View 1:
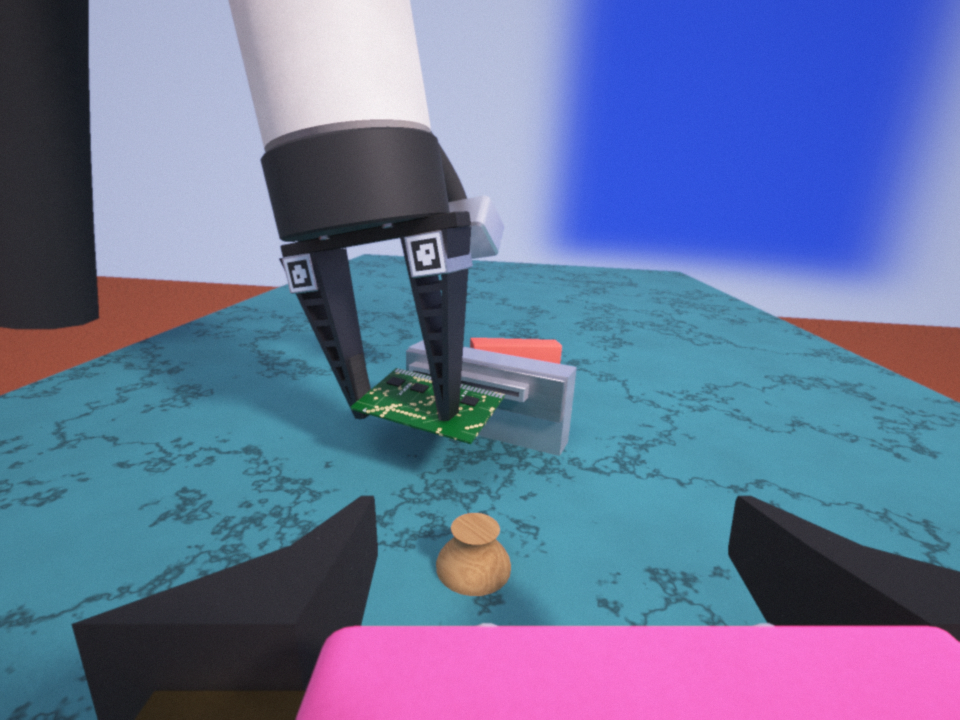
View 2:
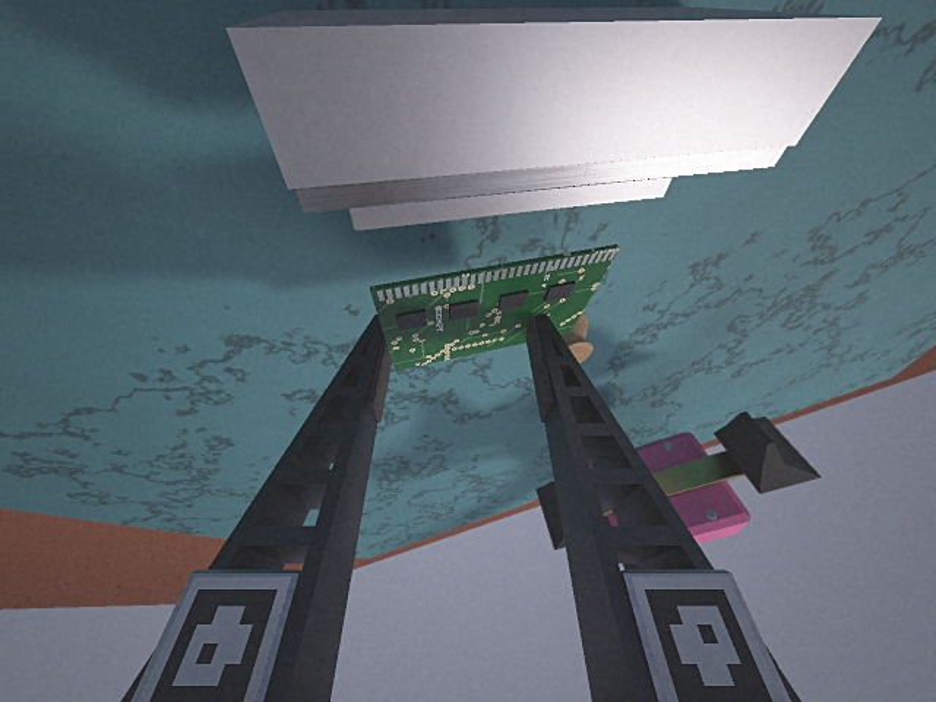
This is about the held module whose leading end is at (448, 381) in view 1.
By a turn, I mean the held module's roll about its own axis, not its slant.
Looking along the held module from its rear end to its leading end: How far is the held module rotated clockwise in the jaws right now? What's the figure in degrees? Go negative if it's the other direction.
+15
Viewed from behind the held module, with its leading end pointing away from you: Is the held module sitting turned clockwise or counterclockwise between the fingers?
Clockwise
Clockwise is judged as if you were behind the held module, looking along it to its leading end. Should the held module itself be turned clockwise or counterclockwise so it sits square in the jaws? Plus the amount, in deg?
Counterclockwise, 15°
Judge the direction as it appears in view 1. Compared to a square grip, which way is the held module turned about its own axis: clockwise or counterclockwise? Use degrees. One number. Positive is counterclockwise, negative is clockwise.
-15
